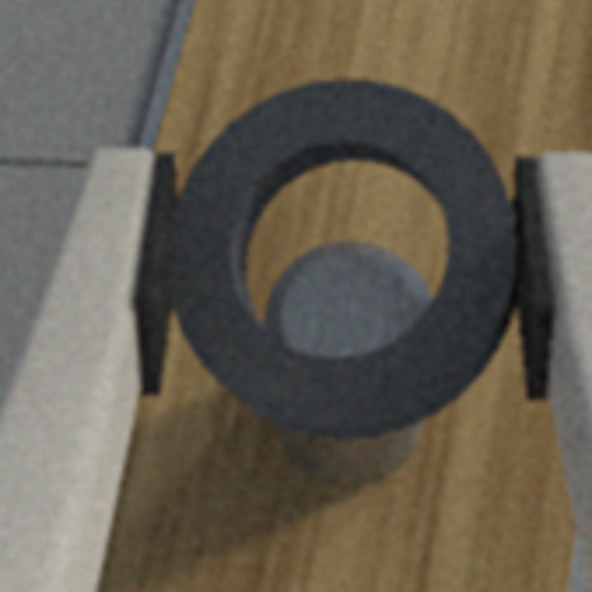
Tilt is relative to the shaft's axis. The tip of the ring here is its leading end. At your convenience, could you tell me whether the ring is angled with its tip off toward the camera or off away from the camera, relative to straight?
Away
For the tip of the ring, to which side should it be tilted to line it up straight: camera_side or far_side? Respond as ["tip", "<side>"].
["tip", "camera_side"]
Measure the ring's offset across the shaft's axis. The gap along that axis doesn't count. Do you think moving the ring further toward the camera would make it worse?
No
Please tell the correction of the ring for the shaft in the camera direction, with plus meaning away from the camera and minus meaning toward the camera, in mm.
-3.3 mm
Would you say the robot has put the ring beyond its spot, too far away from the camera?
Yes
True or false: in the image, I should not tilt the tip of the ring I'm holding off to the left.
False
